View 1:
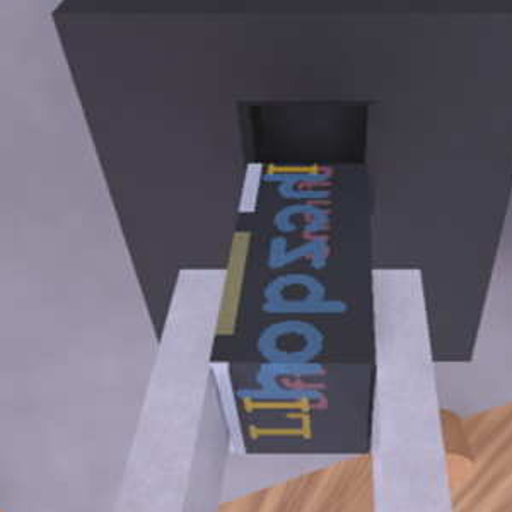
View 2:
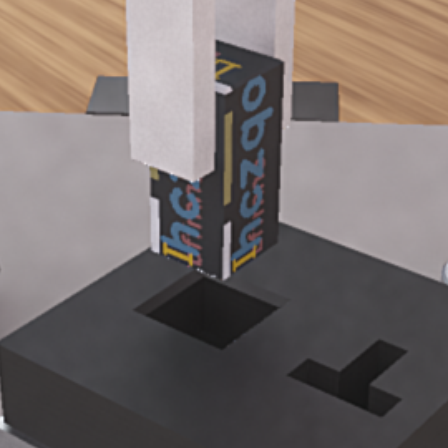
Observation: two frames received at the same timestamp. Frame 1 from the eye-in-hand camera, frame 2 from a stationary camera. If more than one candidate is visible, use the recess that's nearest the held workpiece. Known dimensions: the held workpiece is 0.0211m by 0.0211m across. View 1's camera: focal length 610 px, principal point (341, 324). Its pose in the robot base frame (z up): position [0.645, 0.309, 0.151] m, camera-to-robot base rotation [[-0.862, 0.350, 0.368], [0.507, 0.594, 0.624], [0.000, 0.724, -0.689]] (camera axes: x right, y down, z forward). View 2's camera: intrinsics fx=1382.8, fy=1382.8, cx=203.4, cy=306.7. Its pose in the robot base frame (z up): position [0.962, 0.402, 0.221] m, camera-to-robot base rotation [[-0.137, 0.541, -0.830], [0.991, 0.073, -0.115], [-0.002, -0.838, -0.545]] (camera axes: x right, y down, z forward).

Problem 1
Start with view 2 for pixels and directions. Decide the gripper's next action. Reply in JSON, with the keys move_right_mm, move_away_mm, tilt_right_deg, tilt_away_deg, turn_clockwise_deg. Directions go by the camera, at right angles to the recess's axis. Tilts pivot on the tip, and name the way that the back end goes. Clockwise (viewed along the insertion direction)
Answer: {"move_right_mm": -0.7, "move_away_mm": -0.2, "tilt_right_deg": 0, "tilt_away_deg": 1, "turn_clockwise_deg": 0}
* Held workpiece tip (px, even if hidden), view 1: (310, 210)
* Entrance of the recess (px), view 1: (310, 163)
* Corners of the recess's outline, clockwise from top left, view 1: (247, 110), (368, 110), (364, 210), (259, 210)
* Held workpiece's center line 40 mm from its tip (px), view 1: (299, 375)
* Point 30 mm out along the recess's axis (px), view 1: (304, 257)
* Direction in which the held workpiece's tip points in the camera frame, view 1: [0.01, -0.73, 0.68]
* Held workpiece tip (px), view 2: (215, 248)
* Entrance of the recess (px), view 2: (212, 304)
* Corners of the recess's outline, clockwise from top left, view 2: (143, 309), (204, 269), (279, 300), (220, 343)
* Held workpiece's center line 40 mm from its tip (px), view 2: (216, 92)
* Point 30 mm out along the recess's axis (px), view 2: (212, 194)
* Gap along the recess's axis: 15.5 mm
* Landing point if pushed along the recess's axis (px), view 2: (214, 304)
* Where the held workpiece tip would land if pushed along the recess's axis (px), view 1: (312, 165)
